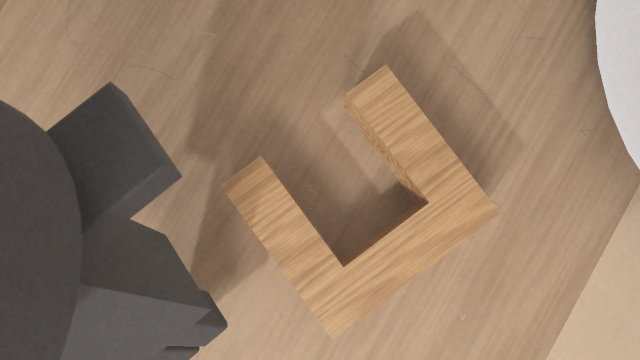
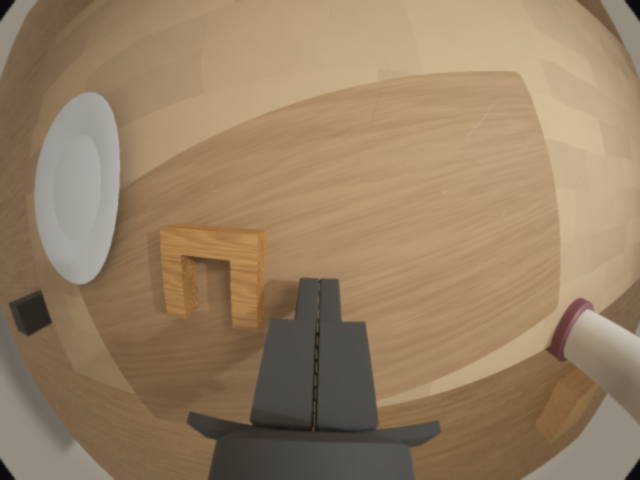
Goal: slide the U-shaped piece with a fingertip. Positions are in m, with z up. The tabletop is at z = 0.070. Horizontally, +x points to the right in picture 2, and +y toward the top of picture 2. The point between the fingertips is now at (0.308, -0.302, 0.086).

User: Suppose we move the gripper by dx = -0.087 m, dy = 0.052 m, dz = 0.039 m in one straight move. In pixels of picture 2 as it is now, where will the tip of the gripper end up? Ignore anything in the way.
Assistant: (160, 215)

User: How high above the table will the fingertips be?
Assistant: 0.055 m

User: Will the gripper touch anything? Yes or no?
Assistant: No

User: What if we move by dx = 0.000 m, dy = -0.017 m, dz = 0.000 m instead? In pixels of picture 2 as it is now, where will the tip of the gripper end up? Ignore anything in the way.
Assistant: (319, 310)

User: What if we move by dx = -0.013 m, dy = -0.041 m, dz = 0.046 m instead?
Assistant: (295, 379)

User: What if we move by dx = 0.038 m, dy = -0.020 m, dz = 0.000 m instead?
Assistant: (372, 313)

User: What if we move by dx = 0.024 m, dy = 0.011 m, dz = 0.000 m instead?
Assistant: (356, 270)
